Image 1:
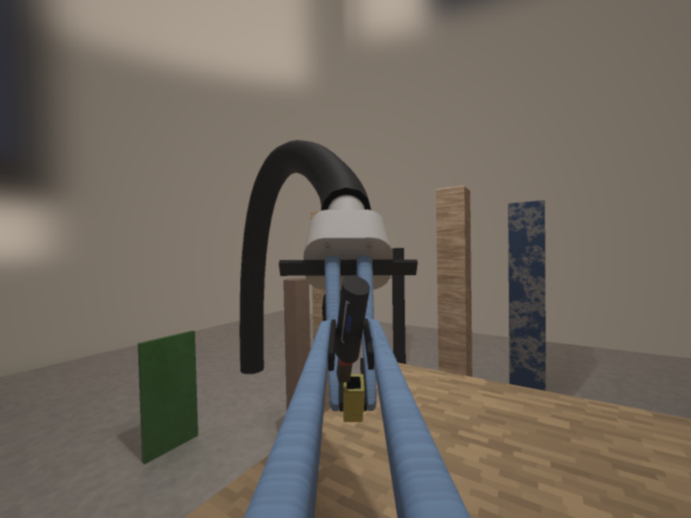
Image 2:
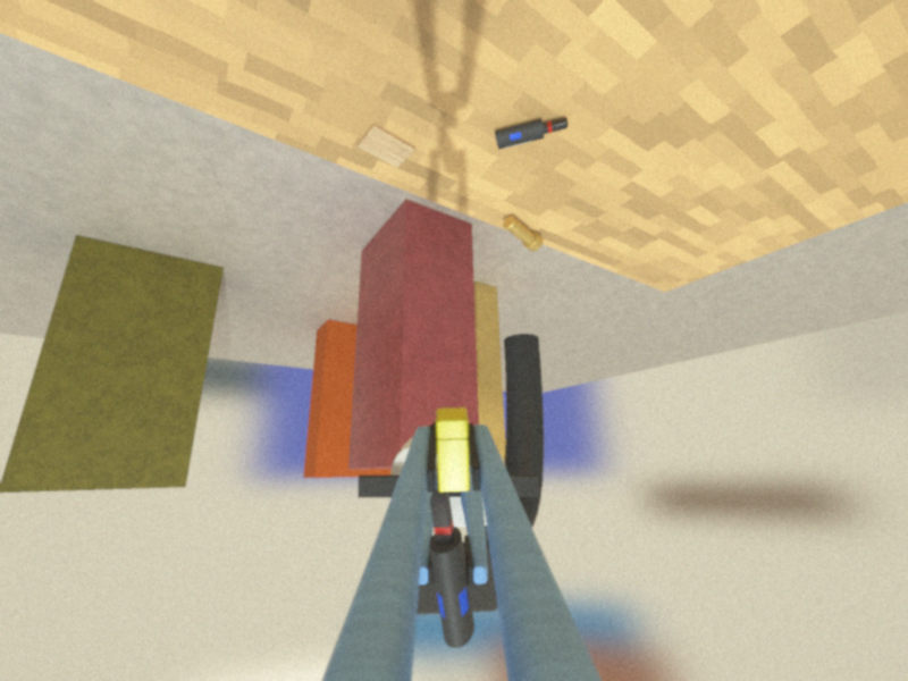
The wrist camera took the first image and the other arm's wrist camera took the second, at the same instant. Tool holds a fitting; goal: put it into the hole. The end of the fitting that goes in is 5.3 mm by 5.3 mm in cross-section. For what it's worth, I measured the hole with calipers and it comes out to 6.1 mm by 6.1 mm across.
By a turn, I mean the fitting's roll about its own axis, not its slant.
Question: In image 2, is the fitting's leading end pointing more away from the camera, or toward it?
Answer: toward
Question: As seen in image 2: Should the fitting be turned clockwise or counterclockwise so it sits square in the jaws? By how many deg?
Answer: 12 degrees counterclockwise
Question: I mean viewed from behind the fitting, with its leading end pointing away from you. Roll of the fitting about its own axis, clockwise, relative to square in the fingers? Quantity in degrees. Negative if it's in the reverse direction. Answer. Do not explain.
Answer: -12
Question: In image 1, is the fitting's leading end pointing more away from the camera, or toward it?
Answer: away
